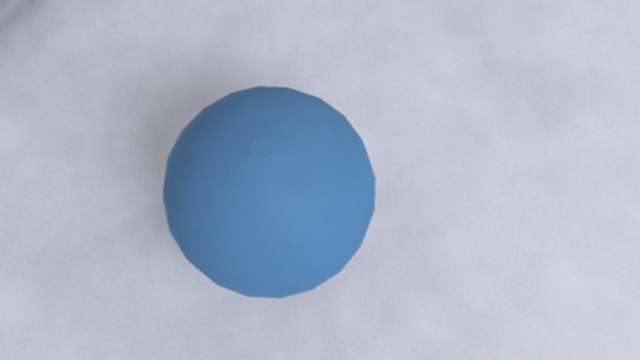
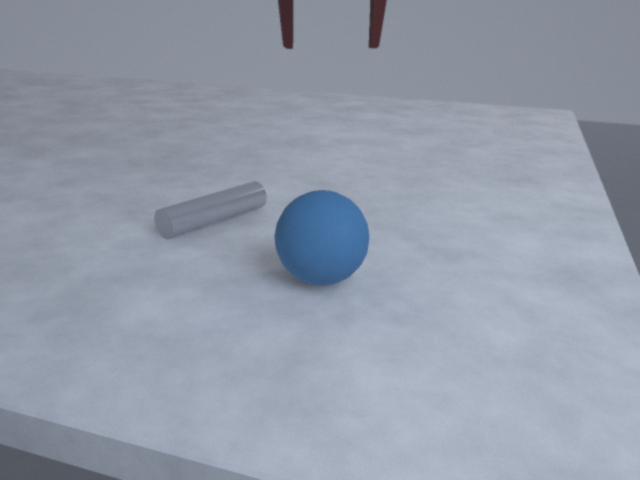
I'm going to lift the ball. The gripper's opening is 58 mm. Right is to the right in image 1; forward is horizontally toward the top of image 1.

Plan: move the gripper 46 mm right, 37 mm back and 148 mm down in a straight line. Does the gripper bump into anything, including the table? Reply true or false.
true
